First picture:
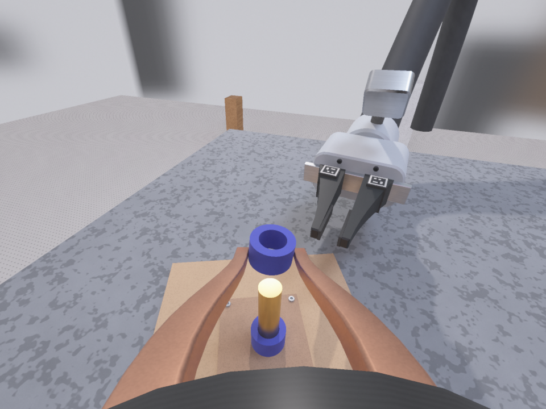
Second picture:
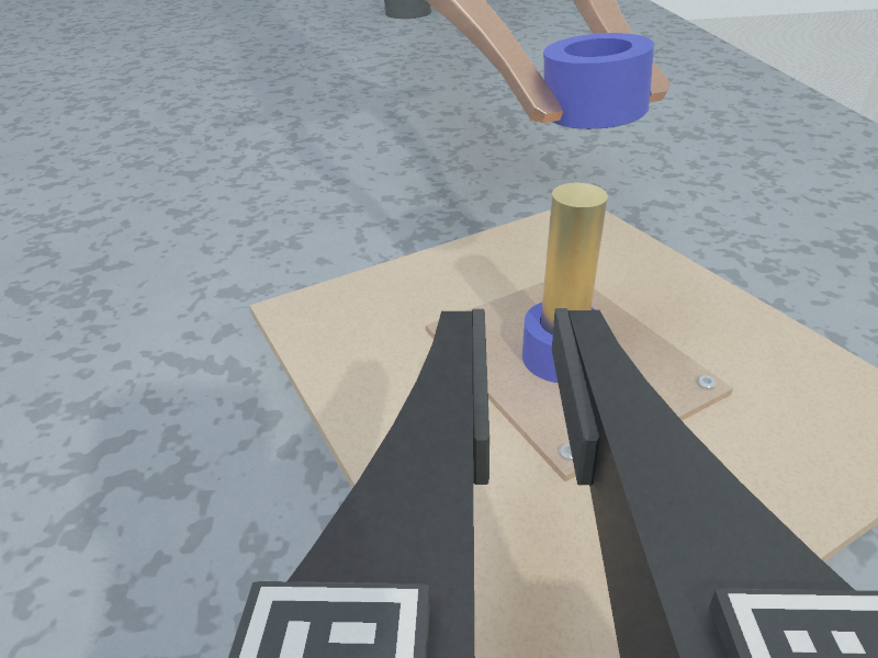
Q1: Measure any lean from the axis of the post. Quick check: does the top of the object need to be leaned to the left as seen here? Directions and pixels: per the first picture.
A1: Yes.
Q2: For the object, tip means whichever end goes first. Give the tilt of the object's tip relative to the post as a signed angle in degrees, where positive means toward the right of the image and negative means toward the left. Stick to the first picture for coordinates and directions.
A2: -4°
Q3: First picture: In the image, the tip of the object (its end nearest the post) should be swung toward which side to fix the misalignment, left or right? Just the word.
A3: right
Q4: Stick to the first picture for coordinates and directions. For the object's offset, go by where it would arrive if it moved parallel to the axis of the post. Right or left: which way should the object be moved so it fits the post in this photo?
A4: right
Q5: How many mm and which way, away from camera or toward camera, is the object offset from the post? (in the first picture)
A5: 2 mm away from the camera.
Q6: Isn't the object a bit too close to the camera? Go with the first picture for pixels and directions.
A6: No
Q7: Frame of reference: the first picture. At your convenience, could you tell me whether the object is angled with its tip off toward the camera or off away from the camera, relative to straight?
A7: Away
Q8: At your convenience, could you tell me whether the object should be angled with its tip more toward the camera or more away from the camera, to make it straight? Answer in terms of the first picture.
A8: Toward
